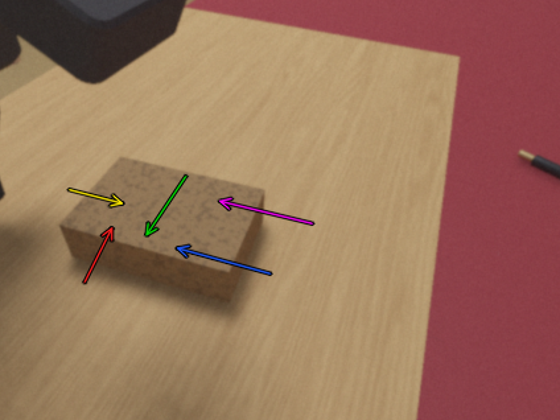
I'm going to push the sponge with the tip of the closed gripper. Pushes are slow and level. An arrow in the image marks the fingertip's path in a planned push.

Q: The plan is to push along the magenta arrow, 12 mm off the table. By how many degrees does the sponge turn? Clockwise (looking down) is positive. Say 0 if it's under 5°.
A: -14
